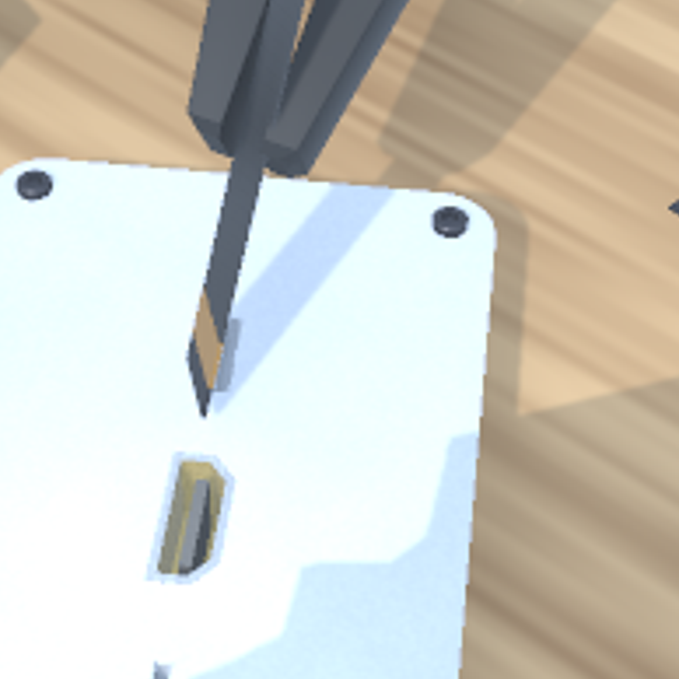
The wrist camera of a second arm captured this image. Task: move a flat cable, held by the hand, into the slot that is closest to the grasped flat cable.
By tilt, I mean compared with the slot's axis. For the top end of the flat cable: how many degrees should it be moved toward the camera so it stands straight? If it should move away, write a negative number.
+10°

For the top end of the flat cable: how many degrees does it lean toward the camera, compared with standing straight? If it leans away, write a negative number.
-10°

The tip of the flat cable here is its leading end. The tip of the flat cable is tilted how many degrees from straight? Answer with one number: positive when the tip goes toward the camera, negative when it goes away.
+10°

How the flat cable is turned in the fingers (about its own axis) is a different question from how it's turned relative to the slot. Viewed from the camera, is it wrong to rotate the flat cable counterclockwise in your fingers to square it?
Yes

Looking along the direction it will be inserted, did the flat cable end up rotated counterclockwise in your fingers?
Yes

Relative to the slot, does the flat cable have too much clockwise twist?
No.

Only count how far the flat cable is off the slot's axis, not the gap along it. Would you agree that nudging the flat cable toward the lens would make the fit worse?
Yes

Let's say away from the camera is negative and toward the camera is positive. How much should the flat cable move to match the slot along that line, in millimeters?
-7 mm

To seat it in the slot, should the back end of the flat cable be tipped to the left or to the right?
left

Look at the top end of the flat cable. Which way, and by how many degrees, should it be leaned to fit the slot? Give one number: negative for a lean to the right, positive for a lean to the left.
+13°

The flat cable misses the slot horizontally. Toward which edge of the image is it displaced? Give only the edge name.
left
